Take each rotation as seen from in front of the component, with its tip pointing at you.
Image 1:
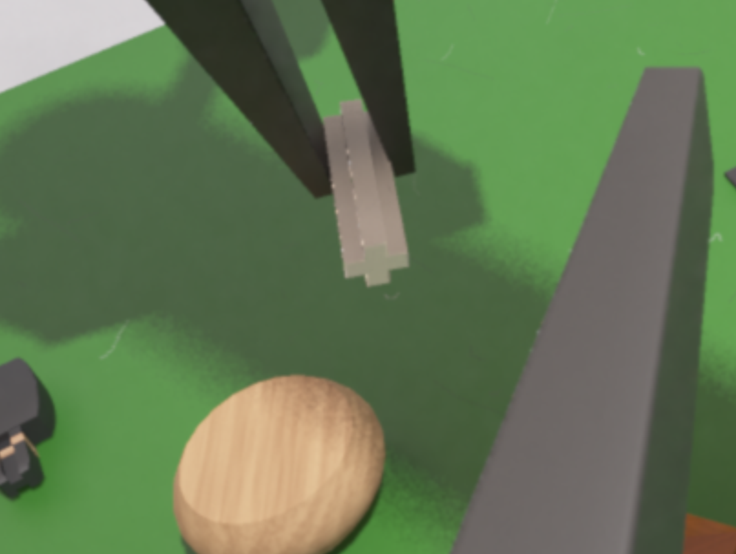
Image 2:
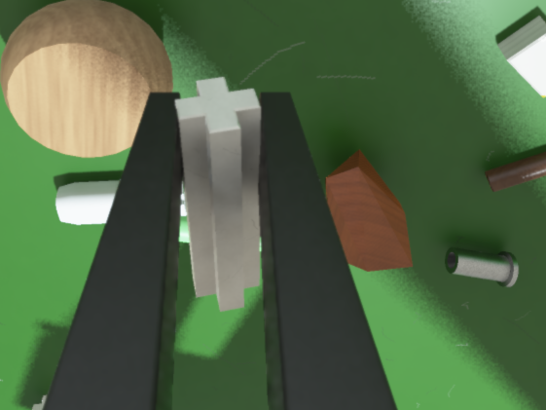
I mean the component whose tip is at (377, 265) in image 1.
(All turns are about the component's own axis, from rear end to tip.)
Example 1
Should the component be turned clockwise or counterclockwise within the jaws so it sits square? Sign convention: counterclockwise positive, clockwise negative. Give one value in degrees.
11
